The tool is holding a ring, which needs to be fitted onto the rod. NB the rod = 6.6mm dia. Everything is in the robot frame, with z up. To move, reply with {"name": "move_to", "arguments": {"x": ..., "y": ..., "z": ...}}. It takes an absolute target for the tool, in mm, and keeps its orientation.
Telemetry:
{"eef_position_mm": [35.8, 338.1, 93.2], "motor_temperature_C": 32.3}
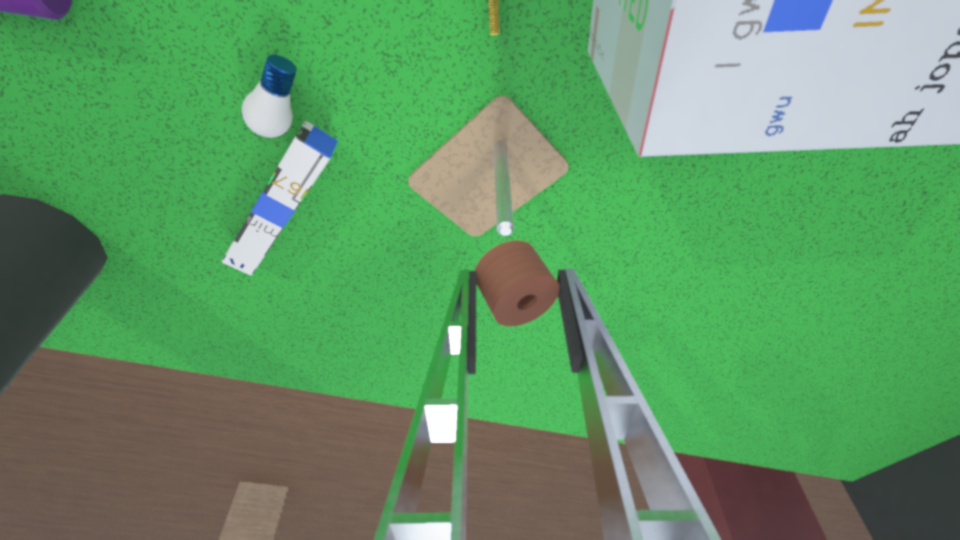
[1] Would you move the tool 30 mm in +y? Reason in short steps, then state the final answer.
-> Now at [35.8, 338.1, 93.2]
Move by [0.0, 30.0, 0.0]
x: 35.8 + 0.0 = 35.8
y: 338.1 + 30.0 = 368.1
z: 93.2 + 0.0 = 93.2
Final answer: {"name": "move_to", "arguments": {"x": 35.8, "y": 368.1, "z": 93.2}}
